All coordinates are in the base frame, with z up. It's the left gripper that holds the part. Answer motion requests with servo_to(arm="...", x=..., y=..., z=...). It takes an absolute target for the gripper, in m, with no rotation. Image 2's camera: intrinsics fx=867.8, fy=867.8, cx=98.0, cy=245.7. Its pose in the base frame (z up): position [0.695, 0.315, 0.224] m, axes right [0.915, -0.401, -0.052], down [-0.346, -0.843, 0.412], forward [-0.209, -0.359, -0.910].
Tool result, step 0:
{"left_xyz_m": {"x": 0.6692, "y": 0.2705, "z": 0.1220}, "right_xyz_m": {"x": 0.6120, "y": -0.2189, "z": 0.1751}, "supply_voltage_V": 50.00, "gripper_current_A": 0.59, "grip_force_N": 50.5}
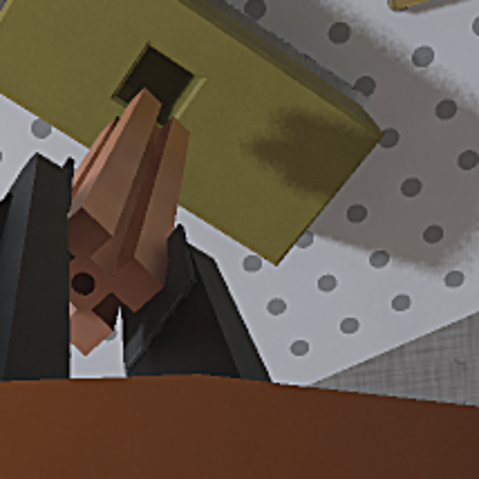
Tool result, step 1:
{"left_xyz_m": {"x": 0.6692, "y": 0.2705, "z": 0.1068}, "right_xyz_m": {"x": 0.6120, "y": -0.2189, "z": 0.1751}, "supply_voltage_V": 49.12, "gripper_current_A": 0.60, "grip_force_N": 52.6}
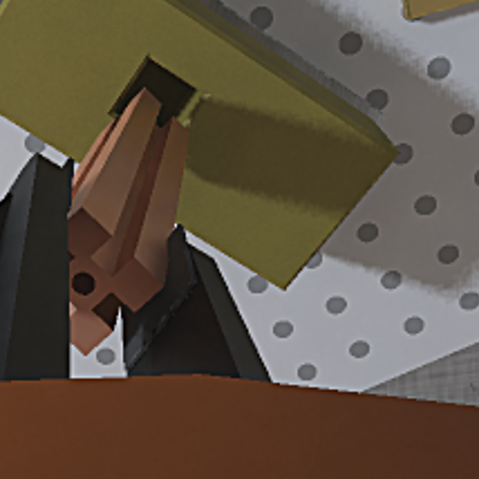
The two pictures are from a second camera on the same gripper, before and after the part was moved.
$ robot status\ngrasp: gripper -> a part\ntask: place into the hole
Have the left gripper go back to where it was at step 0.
servo_to(arm="left", x=0.6692, y=0.2705, z=0.1220)

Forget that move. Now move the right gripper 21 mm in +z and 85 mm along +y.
servo_to(arm="right", x=0.6120, y=-0.1339, z=0.1961)
